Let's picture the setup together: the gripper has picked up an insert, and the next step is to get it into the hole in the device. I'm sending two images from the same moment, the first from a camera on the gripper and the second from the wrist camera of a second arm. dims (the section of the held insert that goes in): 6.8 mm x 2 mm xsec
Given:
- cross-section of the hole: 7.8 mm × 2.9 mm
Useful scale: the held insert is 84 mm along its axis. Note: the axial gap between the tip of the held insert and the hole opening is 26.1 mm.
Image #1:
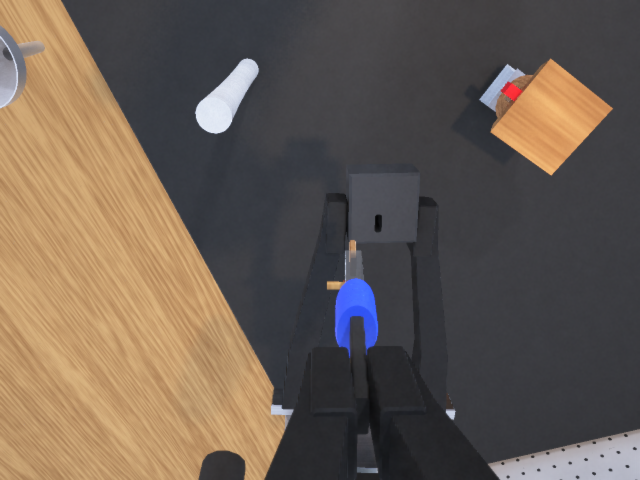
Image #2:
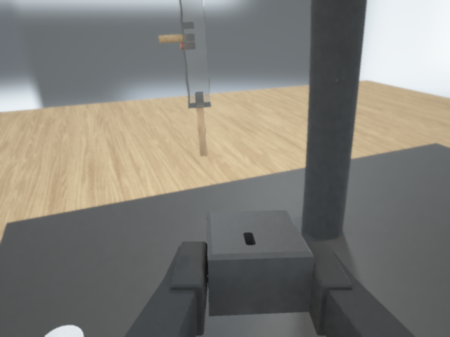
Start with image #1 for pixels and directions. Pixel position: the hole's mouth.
x=378, y=223

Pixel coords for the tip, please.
x=352, y=248

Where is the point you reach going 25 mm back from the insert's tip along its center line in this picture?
x=353, y=280

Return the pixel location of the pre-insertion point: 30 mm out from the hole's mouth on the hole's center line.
x=389, y=250

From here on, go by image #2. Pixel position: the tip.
x=203, y=152

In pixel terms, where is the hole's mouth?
x=249, y=238

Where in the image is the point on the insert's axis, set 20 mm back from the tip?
x=197, y=75

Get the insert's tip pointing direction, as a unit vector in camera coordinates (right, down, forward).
[0.06, 0.95, 0.32]

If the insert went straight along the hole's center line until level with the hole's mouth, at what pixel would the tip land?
x=205, y=240

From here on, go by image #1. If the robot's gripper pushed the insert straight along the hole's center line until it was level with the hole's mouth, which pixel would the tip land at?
x=347, y=224

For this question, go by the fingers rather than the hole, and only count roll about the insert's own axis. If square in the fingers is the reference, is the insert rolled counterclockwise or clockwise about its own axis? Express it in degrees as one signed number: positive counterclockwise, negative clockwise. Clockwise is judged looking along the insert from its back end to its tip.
0

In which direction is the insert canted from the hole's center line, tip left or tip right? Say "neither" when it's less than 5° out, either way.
neither

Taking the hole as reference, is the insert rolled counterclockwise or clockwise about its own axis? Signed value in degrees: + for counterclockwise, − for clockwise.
0

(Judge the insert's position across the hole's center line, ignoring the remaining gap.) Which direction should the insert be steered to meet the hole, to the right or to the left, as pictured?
It should be steered to the right.

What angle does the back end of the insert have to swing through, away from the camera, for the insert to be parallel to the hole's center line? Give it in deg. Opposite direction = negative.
-1
